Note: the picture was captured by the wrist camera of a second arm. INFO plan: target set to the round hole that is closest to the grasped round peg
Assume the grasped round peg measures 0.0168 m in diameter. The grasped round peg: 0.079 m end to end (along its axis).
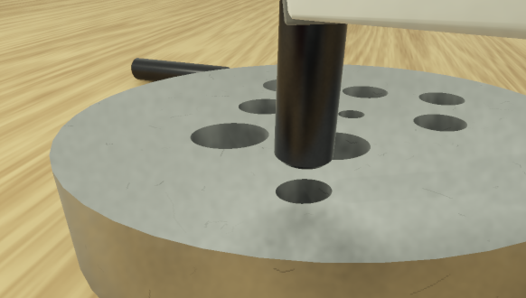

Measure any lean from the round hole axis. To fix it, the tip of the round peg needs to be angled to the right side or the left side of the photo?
It needs to be angled to the right side.
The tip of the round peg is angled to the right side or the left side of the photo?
It is angled to the left side.
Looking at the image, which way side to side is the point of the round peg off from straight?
Left
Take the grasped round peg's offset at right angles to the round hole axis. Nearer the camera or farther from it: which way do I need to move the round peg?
Farther from it.
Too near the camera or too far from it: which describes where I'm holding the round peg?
Too near the camera.
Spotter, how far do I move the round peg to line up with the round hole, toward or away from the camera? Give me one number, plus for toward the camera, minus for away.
-2.8 mm
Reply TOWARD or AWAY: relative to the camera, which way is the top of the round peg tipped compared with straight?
TOWARD
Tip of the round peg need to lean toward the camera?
Yes
